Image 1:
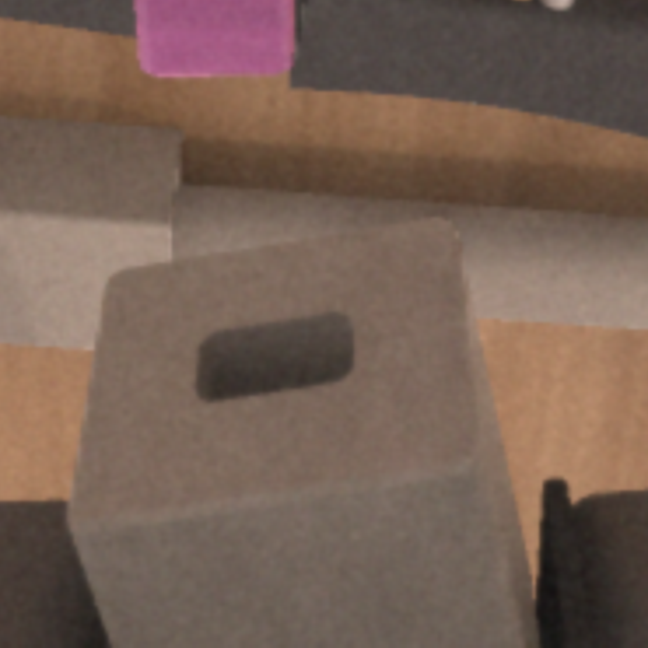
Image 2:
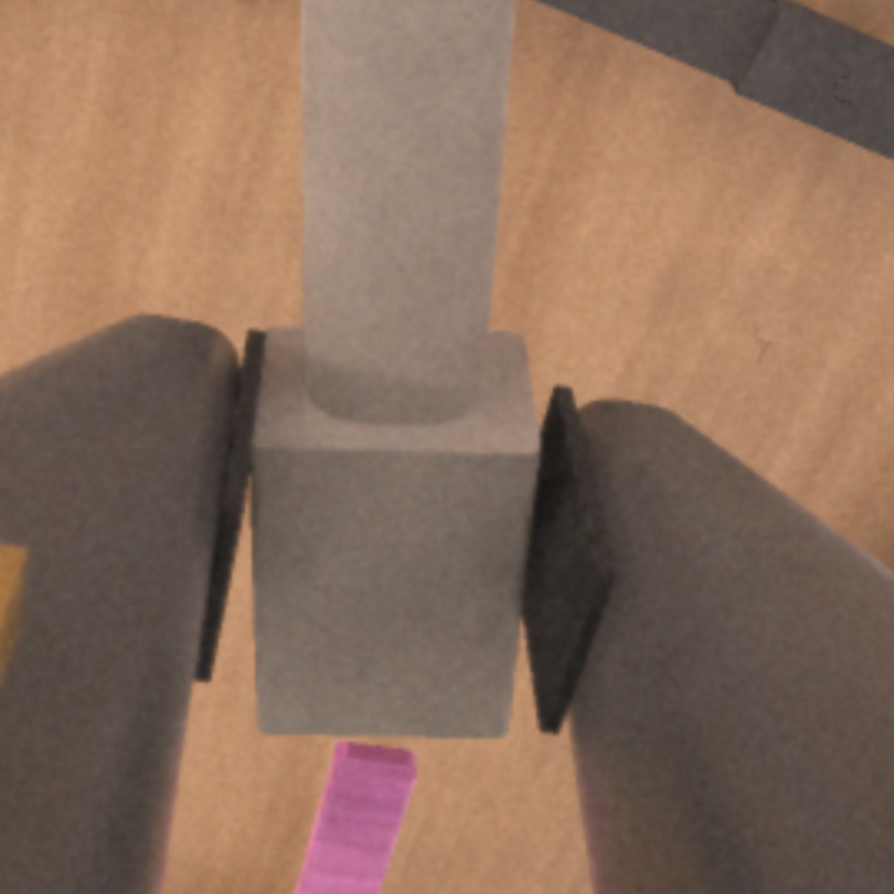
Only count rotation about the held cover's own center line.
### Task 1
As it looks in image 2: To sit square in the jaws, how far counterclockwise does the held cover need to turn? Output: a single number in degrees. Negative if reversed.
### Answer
0
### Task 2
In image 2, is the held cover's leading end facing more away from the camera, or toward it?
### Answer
Away
